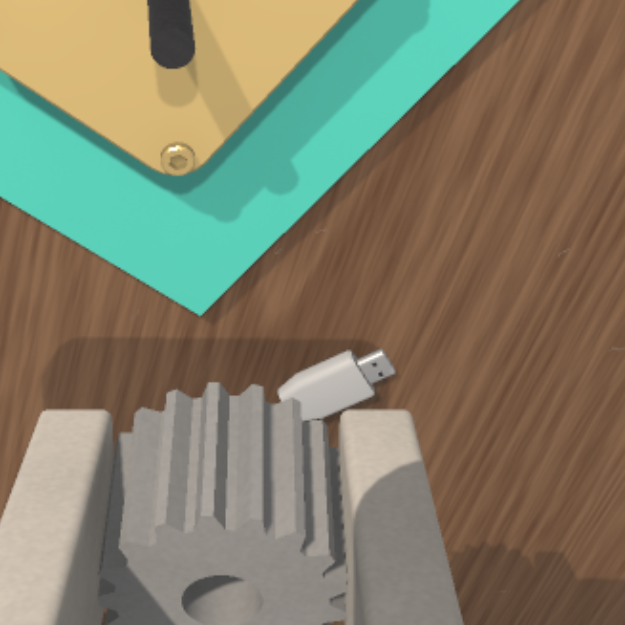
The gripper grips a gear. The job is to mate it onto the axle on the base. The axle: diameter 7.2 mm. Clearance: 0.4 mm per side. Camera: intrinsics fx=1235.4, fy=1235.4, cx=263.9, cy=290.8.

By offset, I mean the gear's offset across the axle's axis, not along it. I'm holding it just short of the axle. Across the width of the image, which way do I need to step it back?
To the left.
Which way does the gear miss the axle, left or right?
right
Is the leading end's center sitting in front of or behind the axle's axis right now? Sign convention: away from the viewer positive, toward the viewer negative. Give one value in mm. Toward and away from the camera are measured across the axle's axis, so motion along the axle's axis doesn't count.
6.6
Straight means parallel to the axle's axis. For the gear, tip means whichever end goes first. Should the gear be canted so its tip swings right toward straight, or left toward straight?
Left
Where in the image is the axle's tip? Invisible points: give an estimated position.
[172, 48]
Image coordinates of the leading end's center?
[226, 466]
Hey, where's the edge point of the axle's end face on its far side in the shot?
[174, 69]
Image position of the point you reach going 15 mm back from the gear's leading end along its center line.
[222, 576]
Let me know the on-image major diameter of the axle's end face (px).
45 px
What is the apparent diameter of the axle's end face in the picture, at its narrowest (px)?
41 px
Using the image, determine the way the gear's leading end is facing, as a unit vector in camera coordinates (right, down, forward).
[0.00, -0.61, 0.79]
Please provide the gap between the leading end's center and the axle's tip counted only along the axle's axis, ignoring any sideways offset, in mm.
85.6 mm
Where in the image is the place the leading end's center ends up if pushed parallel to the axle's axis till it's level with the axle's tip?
[186, 84]
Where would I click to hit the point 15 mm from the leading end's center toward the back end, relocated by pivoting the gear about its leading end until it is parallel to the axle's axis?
[238, 576]
